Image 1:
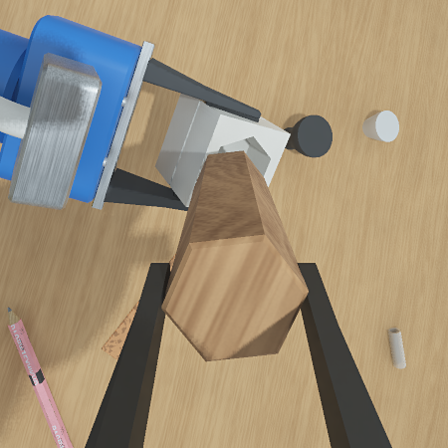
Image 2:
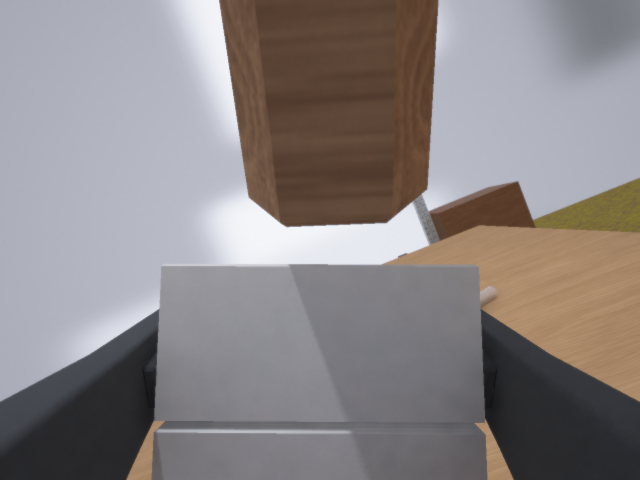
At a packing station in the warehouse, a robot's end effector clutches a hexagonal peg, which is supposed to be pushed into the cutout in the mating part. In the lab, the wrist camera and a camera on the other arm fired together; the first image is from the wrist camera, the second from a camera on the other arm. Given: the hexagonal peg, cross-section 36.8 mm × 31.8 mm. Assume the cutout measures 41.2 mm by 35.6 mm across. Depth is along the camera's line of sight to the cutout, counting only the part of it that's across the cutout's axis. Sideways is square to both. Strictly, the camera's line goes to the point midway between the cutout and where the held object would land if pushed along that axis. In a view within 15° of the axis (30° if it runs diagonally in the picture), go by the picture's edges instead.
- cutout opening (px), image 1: (240, 169)
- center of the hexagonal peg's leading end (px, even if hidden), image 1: (229, 181)
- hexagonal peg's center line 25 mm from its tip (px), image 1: (229, 195)
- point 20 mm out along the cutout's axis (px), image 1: (257, 185)
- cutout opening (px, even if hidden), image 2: (320, 267)
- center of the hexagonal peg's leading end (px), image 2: (336, 199)
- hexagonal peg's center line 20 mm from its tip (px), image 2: (331, 95)
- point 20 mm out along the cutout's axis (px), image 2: (320, 185)
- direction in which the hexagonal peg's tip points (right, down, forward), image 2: [0.06, 0.91, 0.40]
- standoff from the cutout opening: 14 mm
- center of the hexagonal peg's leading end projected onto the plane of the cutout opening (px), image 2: (336, 265)
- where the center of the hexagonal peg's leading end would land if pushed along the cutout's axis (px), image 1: (218, 171)
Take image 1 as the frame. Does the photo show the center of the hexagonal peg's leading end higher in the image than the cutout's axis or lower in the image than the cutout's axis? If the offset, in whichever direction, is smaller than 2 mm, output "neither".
lower
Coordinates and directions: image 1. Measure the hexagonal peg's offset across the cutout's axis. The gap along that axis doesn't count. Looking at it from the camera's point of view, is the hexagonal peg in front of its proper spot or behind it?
front
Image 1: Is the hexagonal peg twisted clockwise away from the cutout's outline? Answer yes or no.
Yes
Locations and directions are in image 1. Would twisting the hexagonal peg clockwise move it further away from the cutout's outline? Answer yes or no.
Yes
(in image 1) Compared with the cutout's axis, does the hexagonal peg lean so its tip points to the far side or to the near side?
far side
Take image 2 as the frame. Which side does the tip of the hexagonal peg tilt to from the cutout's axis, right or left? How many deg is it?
3.2° right
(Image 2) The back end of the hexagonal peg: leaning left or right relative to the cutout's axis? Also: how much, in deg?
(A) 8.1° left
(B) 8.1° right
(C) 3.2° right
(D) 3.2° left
D
